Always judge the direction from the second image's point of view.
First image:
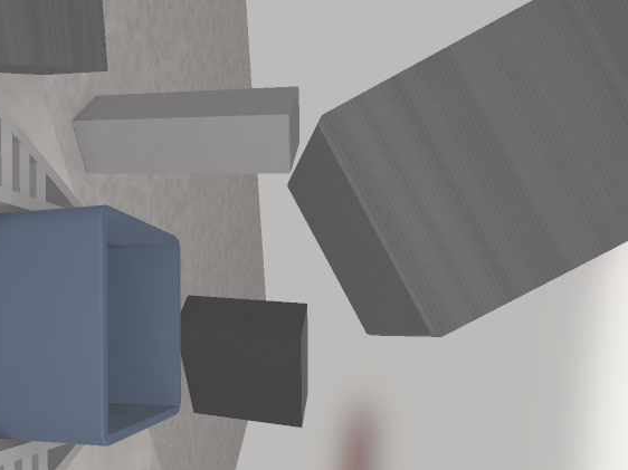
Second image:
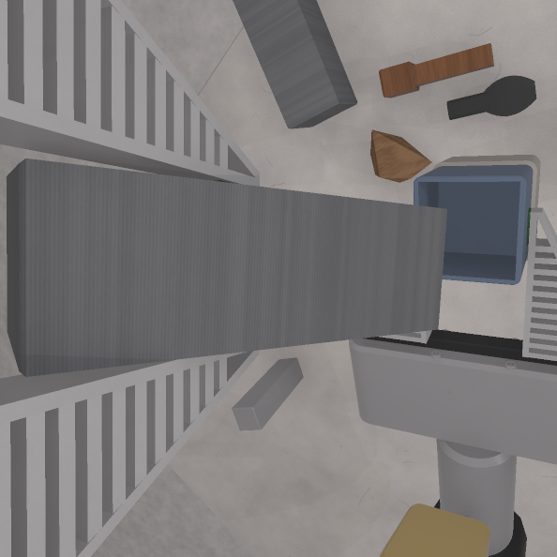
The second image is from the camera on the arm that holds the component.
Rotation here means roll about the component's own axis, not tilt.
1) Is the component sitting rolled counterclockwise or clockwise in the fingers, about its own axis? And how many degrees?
clockwise, 5°
